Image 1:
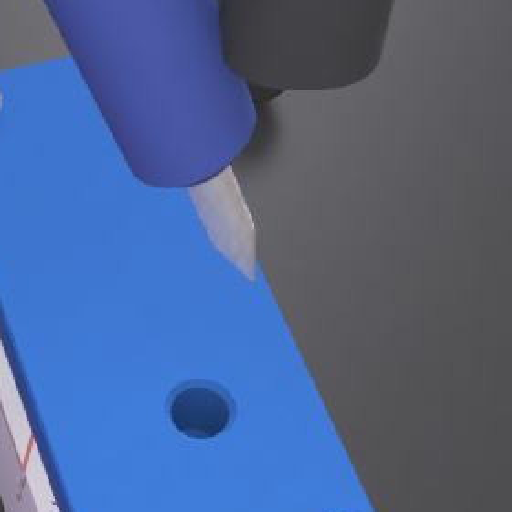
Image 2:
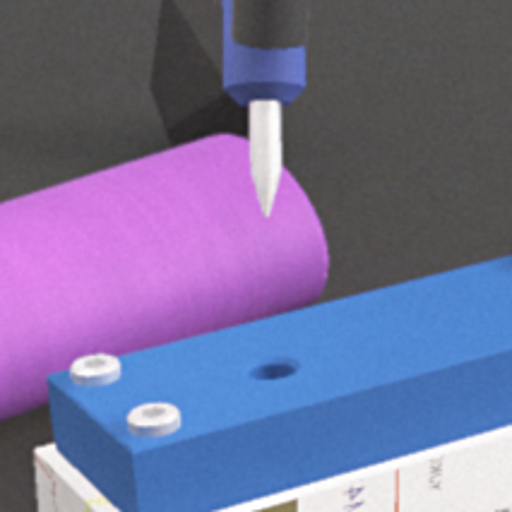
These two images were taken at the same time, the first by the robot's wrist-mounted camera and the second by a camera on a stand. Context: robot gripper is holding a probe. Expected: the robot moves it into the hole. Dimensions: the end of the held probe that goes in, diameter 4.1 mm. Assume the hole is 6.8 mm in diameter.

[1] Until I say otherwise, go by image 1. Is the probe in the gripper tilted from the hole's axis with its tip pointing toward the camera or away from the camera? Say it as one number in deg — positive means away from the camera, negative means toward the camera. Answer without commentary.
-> -1
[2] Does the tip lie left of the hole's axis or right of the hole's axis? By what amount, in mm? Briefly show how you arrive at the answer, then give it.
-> Tip at (252, 278), hole at (200, 409)
Gap along the axis ≈ 23.0 mm
Pushed straight in, it lands at (222, 401)
Its miss has a component of 20.1 px right
Scale that way ≈ 8.67 px/mm
Offset = 20.1 / 8.67 = 2.3 mm
So: Right, 2.3 mm
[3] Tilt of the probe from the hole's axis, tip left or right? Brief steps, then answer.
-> Tip at (252, 278)
20 mm back along its center line: (179, 110)
If it were straight, that would be at (291, 116)
The difference has a component of 111.6 px left
At about 12.88 px/mm, that's 111.6 / 12.88 = 8.7 mm
Its tail end leans asin(8.7 / 20) = 26° that way, so its tip points right
So: Right
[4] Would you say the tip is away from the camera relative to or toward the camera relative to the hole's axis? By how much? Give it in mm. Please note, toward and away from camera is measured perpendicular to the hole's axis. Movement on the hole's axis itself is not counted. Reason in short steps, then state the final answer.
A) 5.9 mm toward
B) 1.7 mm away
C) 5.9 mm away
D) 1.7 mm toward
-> Image 1: tip at (252, 278), hole at (200, 409)
Image 2: tip at (266, 216), hole at (271, 368)
Let g be the gap along the axis, d the offset away from image 1's camera, and s the offset to the right in image 1
s ≈ 2.3 mm
In image 1 it looks 13.0 mm out along the axis: 0.5 g + 0.86 d - 0.02 s = 13.0
In image 2 it looks 20.3 mm out along the axis: 0.92 g - 0.05 d - 0.38 s = 20.3
Solving: g = 23.1 mm, d = 1.7 mm
So: B
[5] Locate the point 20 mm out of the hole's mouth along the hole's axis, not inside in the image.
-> (221, 306)
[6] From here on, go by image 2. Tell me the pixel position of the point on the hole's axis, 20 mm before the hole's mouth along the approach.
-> (258, 232)
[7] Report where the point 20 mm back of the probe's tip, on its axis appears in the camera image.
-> (264, 69)
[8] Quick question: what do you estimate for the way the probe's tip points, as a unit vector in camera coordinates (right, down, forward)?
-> [0.02, 1.00, -0.09]
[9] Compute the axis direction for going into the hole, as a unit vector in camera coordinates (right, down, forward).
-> [0.07, 0.93, 0.35]
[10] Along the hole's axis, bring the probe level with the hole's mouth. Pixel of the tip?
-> (281, 374)
